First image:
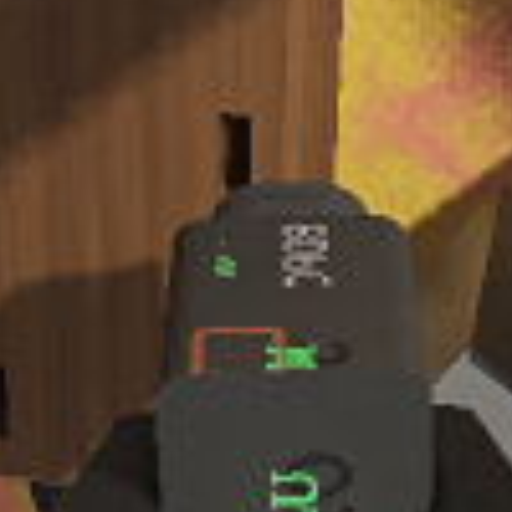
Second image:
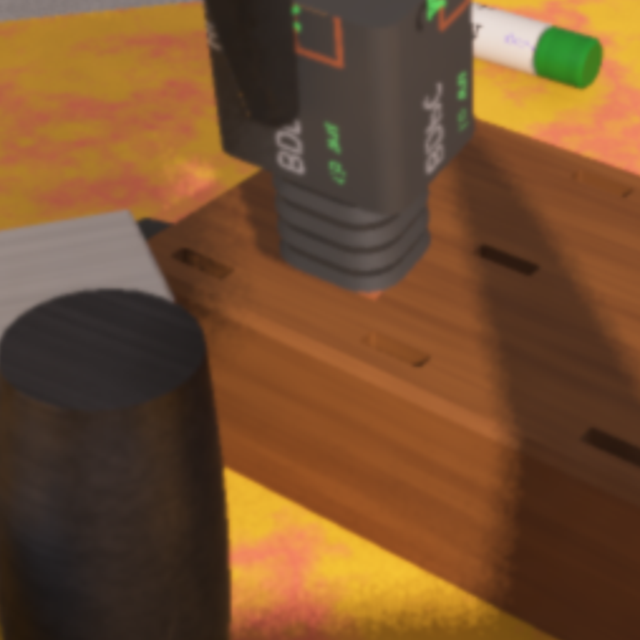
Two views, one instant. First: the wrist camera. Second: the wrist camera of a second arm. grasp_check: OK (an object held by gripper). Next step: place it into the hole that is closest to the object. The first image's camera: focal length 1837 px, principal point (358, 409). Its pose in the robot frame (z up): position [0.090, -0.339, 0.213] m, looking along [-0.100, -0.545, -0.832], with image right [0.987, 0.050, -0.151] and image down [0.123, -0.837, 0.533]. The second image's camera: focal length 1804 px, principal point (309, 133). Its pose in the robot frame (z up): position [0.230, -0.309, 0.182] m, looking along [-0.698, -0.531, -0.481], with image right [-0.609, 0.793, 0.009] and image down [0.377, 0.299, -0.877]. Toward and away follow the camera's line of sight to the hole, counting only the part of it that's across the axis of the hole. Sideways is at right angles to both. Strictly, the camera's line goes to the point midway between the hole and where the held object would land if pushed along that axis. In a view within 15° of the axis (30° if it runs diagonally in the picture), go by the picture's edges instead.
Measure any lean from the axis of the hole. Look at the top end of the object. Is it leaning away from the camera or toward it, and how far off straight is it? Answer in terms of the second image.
Toward the camera, 10.6 degrees

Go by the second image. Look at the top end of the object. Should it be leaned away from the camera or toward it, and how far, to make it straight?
Away from the camera, 10.6 degrees

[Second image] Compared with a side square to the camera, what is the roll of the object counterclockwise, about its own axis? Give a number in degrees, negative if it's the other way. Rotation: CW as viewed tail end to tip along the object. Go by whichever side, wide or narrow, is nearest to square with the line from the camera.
-35.7

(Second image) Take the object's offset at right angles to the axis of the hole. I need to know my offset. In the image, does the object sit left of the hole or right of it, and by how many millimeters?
Left of it, 5.5 mm

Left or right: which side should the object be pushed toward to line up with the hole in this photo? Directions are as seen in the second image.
right

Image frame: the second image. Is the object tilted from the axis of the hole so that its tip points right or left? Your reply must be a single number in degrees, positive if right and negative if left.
+3.9

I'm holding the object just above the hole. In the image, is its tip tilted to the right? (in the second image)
Yes

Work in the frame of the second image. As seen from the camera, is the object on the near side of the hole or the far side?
near

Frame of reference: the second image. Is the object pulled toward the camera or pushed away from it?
pulled

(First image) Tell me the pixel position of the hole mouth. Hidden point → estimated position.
(234, 158)

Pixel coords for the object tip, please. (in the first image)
(290, 233)

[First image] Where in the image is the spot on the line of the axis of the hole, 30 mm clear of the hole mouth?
(170, 287)

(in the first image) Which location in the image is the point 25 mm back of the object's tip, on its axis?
(293, 348)

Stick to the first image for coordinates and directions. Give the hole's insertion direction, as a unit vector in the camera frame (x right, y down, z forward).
[0.15, -0.53, 0.83]

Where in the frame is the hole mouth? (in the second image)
(395, 348)

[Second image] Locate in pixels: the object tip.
(358, 286)

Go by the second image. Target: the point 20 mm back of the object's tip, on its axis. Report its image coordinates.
(350, 174)

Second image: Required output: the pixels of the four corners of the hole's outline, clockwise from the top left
(357, 341), (372, 329), (433, 356), (418, 368)

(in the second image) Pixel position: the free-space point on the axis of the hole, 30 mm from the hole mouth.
(402, 167)

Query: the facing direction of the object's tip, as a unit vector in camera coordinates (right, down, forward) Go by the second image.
[0.07, 0.77, 0.63]

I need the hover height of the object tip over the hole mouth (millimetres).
15.4

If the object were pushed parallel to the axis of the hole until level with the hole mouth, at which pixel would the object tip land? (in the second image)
(355, 378)

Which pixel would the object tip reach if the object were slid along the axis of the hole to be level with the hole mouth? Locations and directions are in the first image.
(315, 170)
